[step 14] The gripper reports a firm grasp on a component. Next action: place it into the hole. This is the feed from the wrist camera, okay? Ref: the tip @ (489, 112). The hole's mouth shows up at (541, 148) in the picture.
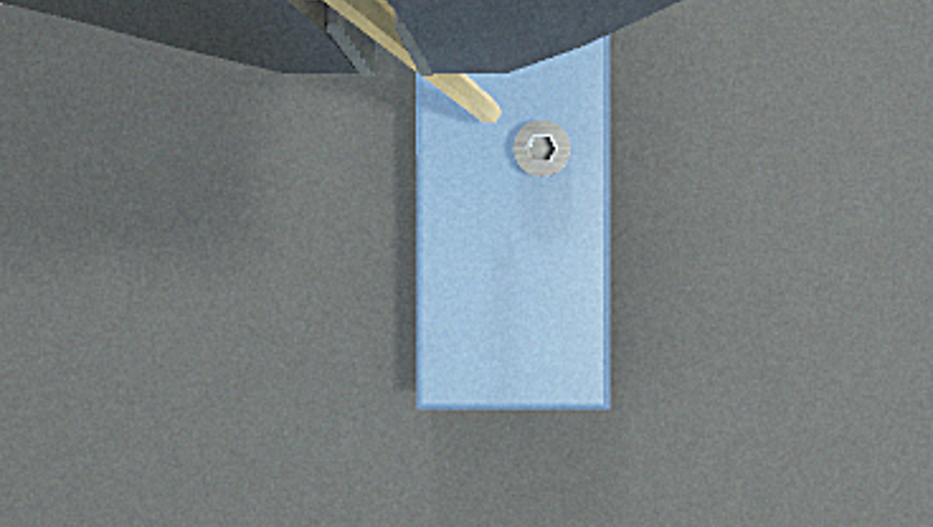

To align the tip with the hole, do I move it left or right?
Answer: Right
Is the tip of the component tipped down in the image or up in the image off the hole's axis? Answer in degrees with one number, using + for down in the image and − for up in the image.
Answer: 4
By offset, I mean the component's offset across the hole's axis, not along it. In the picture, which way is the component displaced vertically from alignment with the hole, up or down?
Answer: Up
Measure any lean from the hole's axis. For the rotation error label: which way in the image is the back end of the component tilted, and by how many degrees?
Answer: Left, 6°
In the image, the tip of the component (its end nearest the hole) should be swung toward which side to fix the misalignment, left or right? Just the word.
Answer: left
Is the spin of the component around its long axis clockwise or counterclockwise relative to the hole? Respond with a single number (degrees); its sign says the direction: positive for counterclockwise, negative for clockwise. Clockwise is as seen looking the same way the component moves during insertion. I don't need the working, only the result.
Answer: 0
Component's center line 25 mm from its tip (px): (453, 82)
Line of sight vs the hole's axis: 2°
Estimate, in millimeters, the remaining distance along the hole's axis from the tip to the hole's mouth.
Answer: Hard to tell when looking along the axis: about 0 to 9 mm. A side view would help.
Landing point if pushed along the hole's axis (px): (491, 114)
